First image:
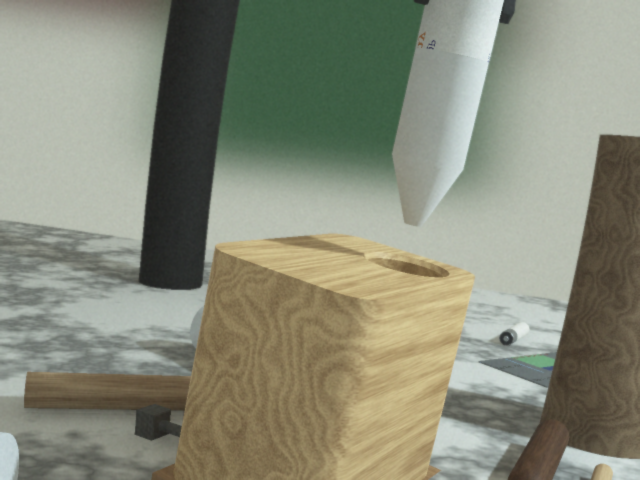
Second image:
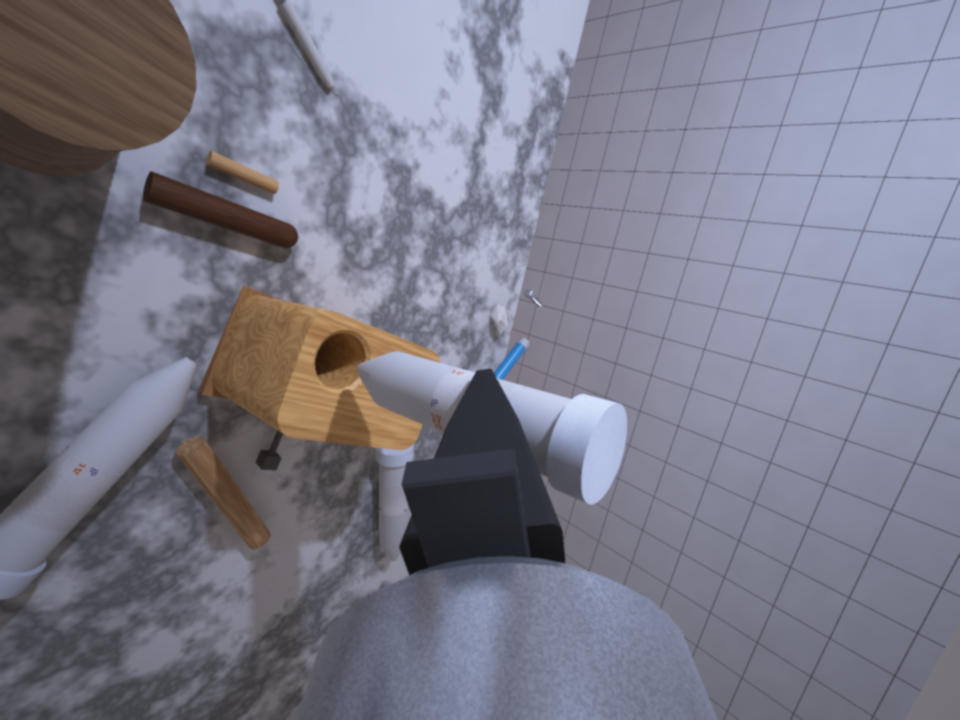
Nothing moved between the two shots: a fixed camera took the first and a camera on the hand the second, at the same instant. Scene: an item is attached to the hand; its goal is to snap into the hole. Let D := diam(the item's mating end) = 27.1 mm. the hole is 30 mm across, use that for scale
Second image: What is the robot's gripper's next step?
It's lined up and straight, so push it straight in.
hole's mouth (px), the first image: [406, 264]
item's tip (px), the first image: [412, 224]
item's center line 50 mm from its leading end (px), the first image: [443, 93]
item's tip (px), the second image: [362, 369]
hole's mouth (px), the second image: [343, 362]
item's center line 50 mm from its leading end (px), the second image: [431, 393]
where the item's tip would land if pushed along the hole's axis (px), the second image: [345, 363]
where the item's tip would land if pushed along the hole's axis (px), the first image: [403, 263]
